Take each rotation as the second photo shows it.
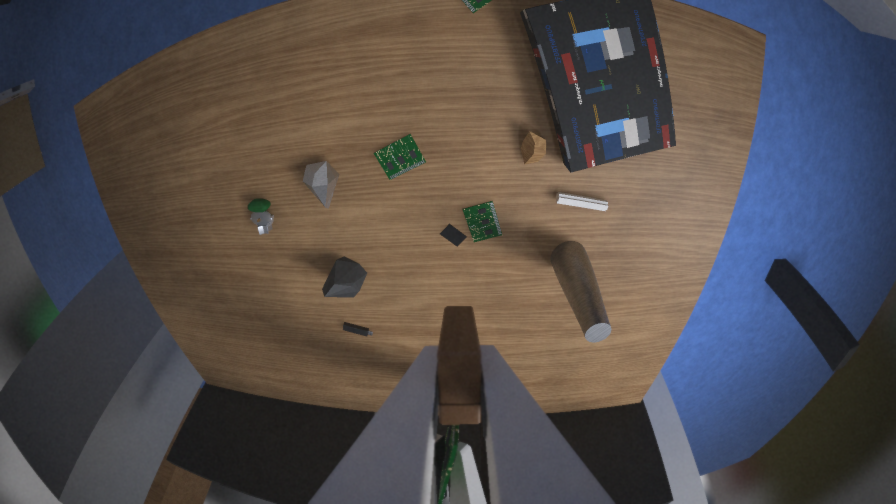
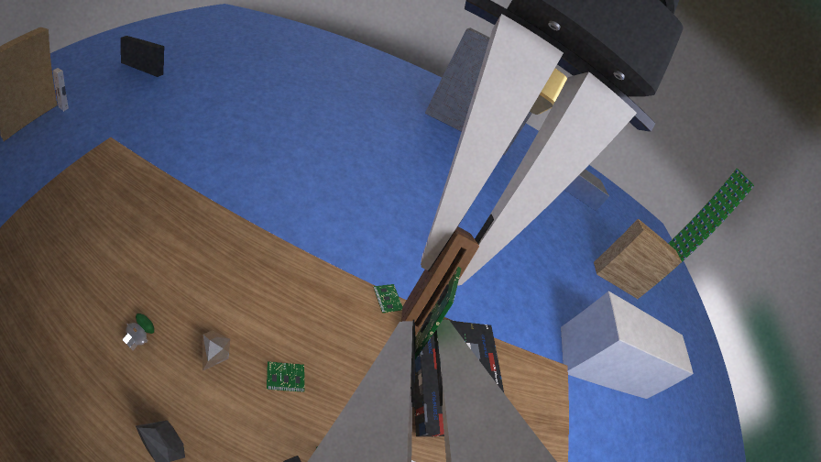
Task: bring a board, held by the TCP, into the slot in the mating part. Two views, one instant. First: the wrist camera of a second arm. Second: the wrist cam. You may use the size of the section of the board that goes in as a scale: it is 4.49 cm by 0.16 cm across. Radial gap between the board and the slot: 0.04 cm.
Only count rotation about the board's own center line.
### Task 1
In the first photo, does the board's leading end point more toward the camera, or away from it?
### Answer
toward
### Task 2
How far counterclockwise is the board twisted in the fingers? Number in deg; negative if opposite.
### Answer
-30
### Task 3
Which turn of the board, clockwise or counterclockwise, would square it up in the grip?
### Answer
counterclockwise
